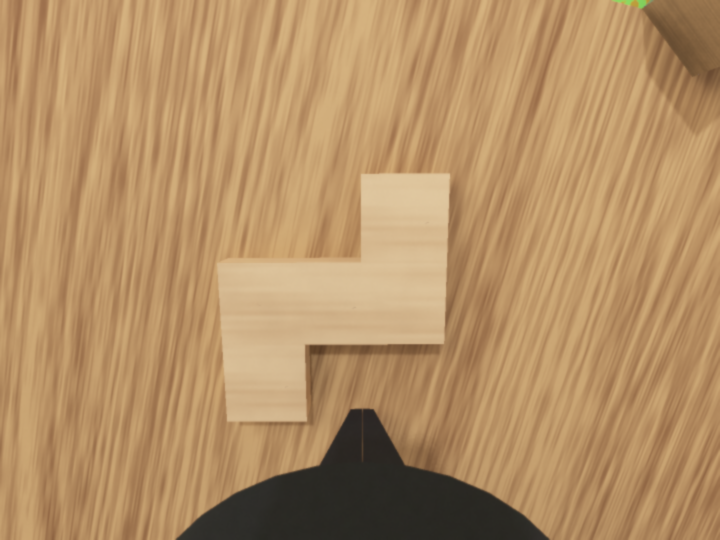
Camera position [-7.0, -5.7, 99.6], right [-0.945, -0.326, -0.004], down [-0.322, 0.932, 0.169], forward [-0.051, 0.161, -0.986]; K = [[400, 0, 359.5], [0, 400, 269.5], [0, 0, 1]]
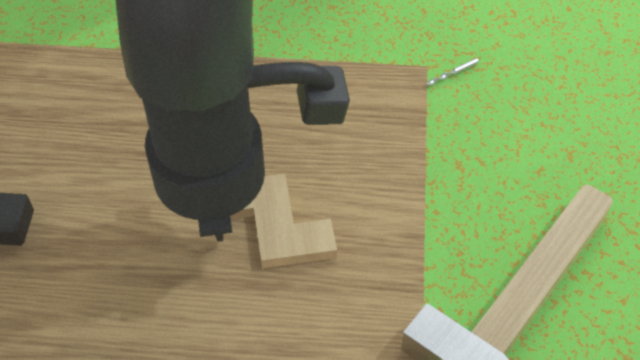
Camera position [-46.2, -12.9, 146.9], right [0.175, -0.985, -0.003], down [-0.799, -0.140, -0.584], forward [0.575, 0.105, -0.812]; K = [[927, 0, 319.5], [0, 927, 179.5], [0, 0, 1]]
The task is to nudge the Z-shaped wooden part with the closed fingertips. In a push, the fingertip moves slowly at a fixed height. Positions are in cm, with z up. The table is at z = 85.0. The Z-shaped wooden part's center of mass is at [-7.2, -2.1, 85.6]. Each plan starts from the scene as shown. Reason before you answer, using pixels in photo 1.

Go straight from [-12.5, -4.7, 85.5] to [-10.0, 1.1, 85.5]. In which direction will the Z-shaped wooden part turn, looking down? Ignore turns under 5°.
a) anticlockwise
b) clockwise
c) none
Center of mass: [333, 299]
Path: [497, 277] to [378, 399]
Looking along the push, its line passes 3.8 cm left of the center of mass.
Pushing on the left turns it clockwise.
Answer: b

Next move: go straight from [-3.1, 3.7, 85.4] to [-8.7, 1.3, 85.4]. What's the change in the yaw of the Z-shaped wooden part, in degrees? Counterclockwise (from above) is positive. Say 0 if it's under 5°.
Center of mass: [333, 299]
Path: [185, 403] to [344, 392]
Looking along the push, its line passes 3.7 cm right of the center of mass.
Pushing on the right turns it counterclockwise.
Answer: 31

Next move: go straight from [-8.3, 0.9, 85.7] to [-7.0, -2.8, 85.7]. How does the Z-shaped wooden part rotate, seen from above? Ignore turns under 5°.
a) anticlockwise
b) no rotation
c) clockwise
Center of mass: [333, 299]
Path: [336, 384] to [334, 279]
Looking along the push, its line passes 0.1 cm right of the center of mass.
That leaves almost no lever to turn it.
Answer: b
